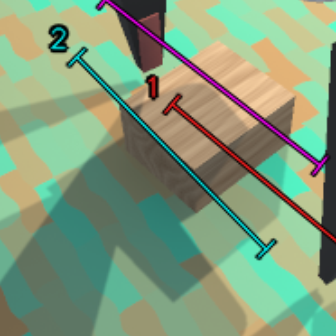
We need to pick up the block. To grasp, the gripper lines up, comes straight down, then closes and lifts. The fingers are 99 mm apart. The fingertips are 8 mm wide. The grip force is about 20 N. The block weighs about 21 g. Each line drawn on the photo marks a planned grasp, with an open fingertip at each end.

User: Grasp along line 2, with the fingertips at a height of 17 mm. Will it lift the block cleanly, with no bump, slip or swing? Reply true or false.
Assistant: true
